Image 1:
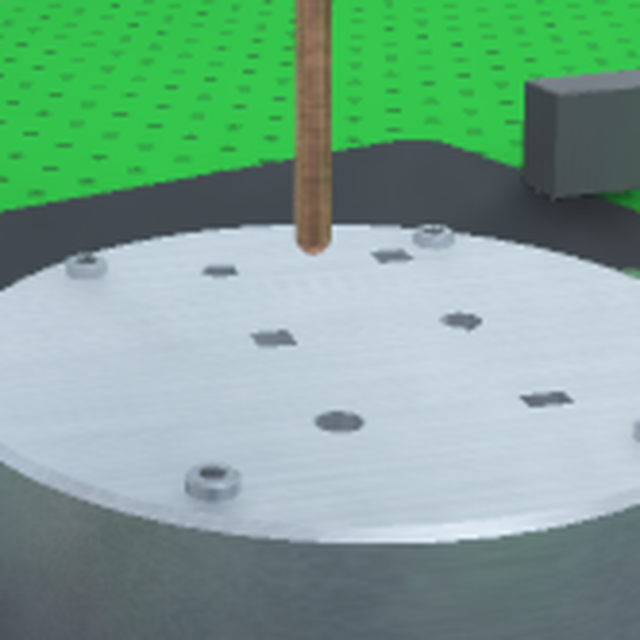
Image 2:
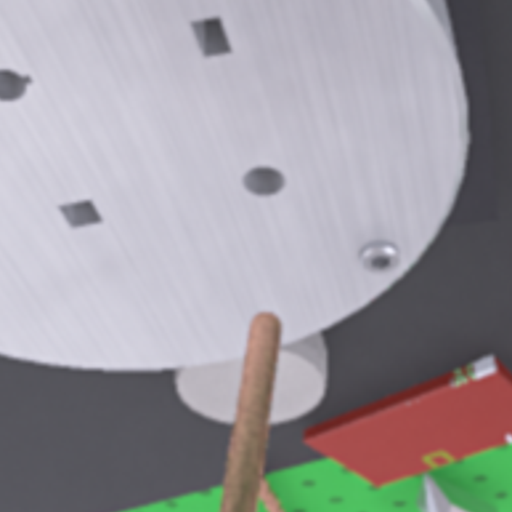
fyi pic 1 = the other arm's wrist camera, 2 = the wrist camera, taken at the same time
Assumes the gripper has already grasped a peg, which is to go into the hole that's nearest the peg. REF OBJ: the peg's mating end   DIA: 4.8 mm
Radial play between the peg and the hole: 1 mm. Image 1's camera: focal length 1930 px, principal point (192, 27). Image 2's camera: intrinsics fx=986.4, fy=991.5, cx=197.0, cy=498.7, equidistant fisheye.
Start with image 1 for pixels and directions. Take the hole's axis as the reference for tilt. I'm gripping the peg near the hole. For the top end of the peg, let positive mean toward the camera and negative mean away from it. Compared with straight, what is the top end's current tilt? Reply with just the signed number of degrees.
-7
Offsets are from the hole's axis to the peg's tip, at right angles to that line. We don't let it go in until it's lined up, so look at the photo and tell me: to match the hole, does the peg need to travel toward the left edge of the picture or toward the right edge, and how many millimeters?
Toward the right edge, 4 mm
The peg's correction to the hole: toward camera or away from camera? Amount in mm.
Away from camera, 1 mm.
